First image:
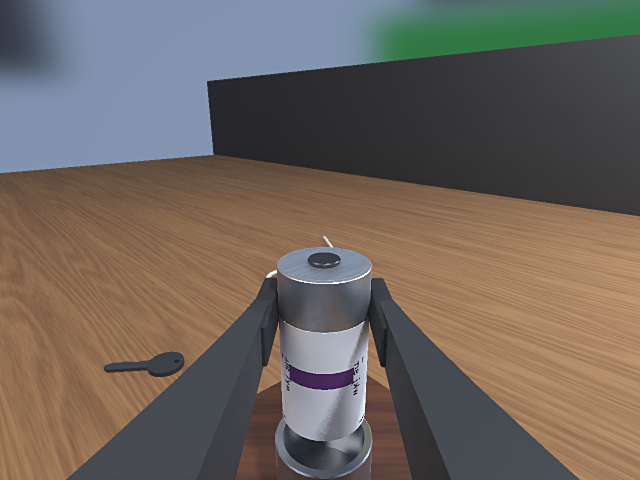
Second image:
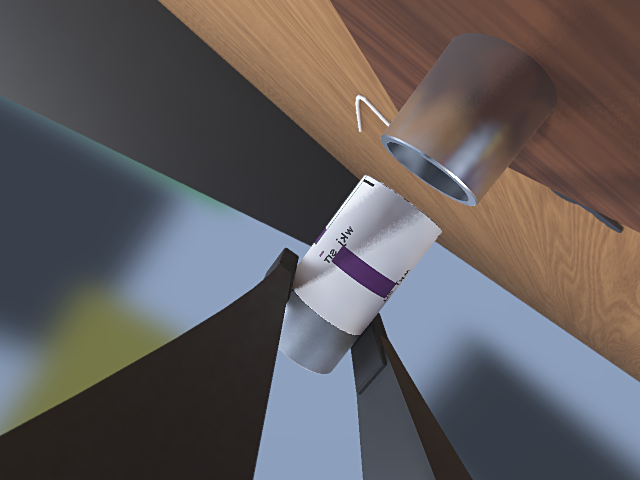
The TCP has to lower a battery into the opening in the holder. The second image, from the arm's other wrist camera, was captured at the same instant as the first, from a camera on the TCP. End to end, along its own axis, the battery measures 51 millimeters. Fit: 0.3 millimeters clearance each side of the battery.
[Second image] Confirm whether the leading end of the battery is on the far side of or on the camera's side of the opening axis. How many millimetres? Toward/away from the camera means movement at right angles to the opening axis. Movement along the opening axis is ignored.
0.0 mm
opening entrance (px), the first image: [323, 433]
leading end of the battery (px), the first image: [323, 408]
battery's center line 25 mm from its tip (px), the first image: [323, 340]
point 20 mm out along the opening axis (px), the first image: [323, 382]
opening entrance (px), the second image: [426, 172]
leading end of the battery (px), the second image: [403, 202]
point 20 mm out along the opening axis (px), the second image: [381, 231]
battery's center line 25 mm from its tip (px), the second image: [348, 274]
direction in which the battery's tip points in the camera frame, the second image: [0.59, -0.80, -0.12]
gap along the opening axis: 10.2 mm
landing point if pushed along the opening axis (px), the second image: [426, 172]
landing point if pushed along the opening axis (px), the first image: [323, 433]
